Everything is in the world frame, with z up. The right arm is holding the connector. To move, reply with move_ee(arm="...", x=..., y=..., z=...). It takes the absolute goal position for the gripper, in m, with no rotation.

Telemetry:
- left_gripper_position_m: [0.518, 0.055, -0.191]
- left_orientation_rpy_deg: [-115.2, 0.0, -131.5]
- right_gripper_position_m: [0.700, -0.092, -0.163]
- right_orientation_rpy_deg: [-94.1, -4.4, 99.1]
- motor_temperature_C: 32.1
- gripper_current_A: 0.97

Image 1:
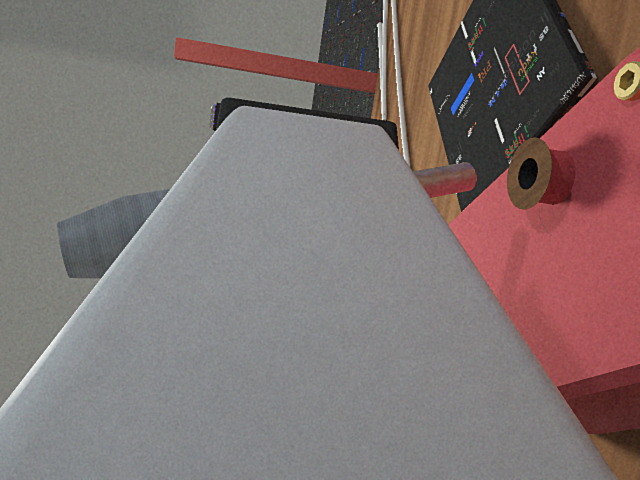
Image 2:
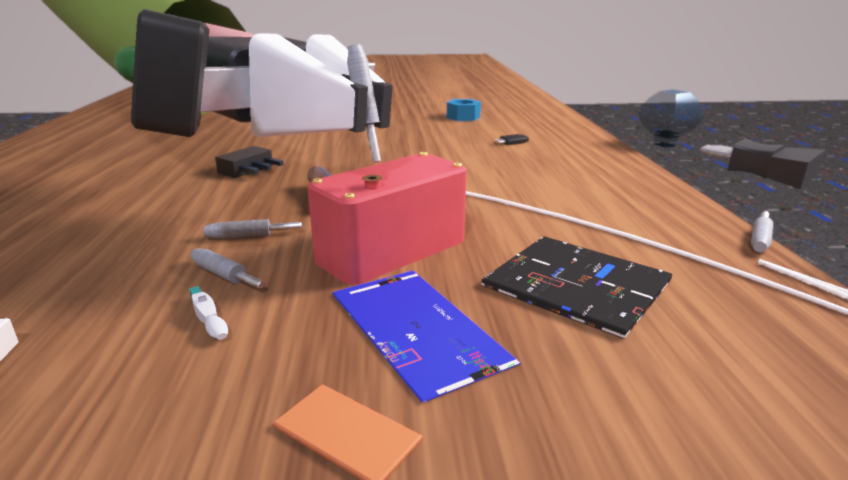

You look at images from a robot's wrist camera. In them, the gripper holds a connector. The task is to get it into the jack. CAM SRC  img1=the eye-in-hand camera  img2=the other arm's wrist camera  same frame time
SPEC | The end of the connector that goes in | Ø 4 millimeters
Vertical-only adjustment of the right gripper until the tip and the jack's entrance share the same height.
move_ee(arm="right", x=0.700, y=-0.092, z=-0.170)
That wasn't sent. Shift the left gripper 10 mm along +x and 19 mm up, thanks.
move_ee(arm="left", x=0.528, y=0.055, z=-0.172)
